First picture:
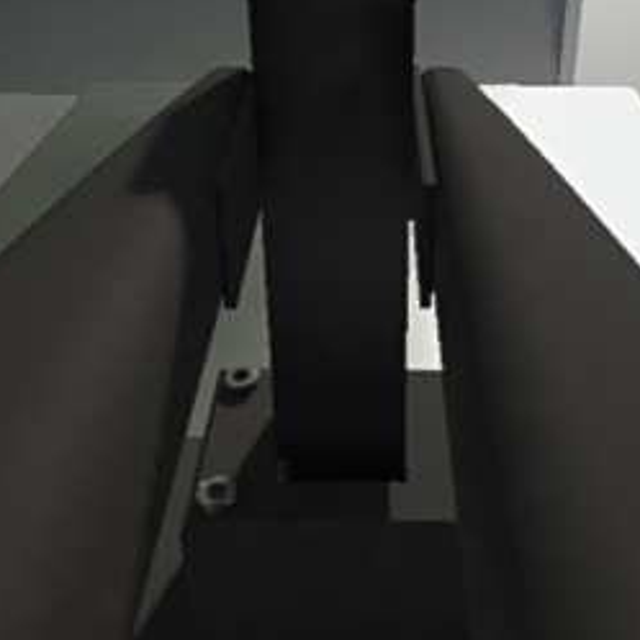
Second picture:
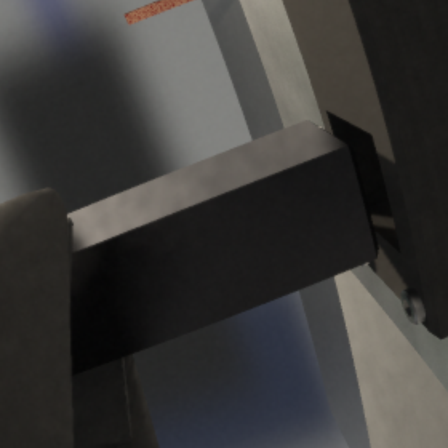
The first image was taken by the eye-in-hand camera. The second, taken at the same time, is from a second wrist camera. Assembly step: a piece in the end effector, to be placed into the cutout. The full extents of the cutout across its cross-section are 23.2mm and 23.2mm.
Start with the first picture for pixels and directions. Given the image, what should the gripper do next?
It's lined up and straight, so guide it straight in.
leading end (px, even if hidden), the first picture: (342, 416)
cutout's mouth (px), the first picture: (343, 430)
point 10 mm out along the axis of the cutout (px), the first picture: (342, 389)
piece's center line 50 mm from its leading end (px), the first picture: (338, 179)
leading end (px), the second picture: (347, 183)
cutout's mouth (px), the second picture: (362, 178)
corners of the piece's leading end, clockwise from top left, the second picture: (315, 124), (353, 147), (379, 248), (341, 213)
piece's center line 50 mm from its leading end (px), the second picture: (101, 279)
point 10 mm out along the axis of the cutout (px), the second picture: (315, 196)
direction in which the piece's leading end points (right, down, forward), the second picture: [0.92, -0.36, -0.16]
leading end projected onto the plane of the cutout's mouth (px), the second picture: (362, 177)
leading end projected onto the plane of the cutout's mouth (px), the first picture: (343, 429)
